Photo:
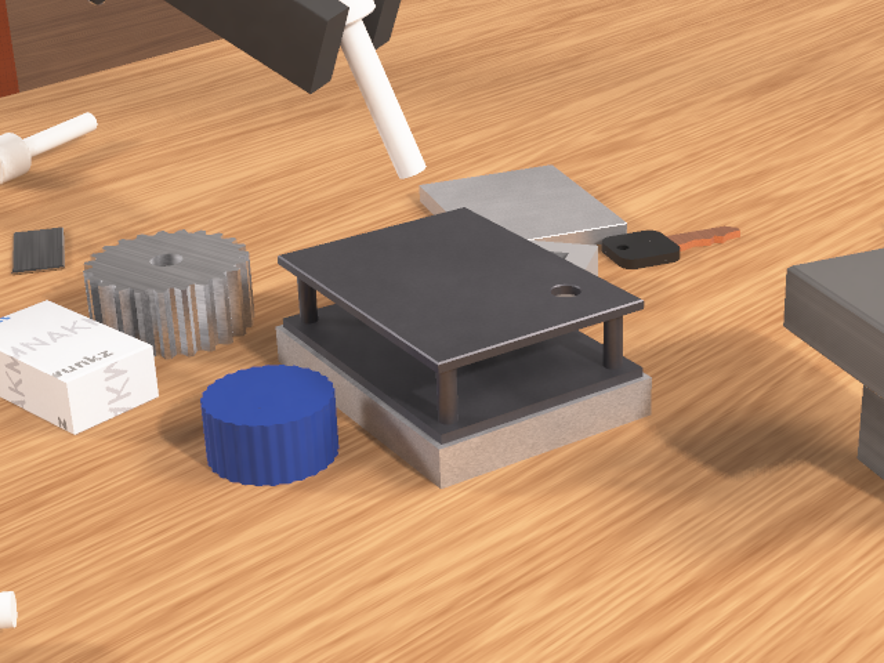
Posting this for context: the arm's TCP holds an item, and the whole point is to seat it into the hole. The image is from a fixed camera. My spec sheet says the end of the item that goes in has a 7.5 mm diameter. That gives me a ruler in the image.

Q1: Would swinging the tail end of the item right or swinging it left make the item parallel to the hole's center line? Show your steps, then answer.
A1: Leading end at (412, 172)
30 mm back along its center line: (365, 65)
If it were straight, that would be at (407, 57)
The difference has a component of 42.5 px left
At about 4.0 px/mm, that's 42.5 / 4.0 = 10.6 mm
Its tail end leans asin(10.6 / 30) = 21° that way, so its leading end points right
Answer: Right
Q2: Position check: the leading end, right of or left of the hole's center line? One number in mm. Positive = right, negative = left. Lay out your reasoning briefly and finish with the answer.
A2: Leading end at (412, 172), hole at (565, 290)
Gap along the axis ≈ 29.0 mm
Pushed straight in, it lands at (417, 275)
Its miss has a component of 147.7 px left
Scale that way ≈ 3.84 px/mm
Offset = 147.7 / 3.84 = 38.5 mm
Answer: -38.5
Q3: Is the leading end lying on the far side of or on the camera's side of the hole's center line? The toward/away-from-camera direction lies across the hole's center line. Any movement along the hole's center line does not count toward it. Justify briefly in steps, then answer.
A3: Leading end at (412, 172), hole at (565, 290)
Gap along the axis ≈ 29.0 mm
Pushed straight in, it lands at (417, 275)
Its miss has a component of 18.7 px away from the camera
Scale that way ≈ 1.53 px/mm
Offset = 18.7 / 1.53 = 12.2 mm
Answer: Far side
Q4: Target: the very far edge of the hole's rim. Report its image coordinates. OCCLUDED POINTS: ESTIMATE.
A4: (564, 284)
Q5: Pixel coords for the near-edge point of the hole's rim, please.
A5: (566, 296)
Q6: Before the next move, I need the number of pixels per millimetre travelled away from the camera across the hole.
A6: 1.6
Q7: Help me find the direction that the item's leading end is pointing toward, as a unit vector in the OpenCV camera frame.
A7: [0.39, 0.86, 0.34]
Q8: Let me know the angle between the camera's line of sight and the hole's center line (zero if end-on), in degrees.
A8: 66
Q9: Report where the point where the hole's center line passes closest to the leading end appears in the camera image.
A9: (565, 183)
